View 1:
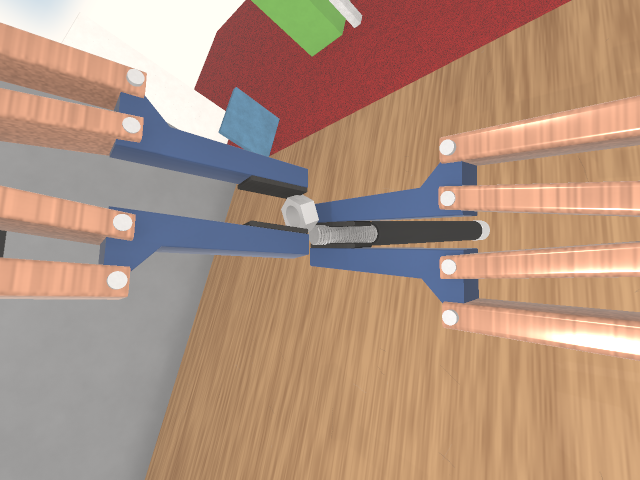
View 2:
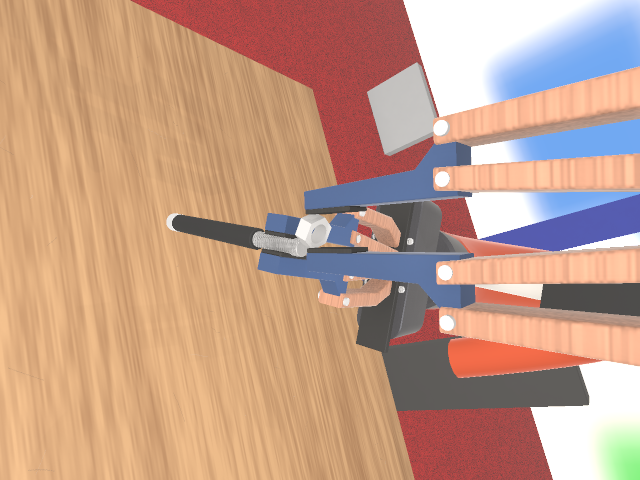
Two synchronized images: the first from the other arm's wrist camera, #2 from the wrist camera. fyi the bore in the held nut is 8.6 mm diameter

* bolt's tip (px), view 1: (313, 235)
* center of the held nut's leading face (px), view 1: (306, 212)
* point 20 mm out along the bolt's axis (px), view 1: (268, 236)
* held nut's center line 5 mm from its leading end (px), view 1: (296, 215)
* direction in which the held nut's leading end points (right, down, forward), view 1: [0.74, -0.30, 0.60]
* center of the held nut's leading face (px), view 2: (308, 227)
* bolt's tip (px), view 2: (302, 248)
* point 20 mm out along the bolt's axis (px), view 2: (337, 255)
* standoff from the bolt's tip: 2.1 mm
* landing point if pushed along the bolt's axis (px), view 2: (304, 227)
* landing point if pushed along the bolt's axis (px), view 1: (311, 212)

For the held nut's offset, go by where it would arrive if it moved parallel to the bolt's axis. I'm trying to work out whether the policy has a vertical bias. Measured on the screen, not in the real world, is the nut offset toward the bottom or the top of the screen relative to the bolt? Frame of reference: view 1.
Top

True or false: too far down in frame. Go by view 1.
False

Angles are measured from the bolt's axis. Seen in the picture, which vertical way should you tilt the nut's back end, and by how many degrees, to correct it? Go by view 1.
Up, 16°

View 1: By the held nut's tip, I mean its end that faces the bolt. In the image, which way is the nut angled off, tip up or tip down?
Tip up

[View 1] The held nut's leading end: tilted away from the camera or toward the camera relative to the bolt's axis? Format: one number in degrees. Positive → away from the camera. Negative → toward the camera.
3

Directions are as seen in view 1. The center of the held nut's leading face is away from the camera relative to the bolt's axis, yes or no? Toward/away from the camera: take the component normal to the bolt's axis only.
yes
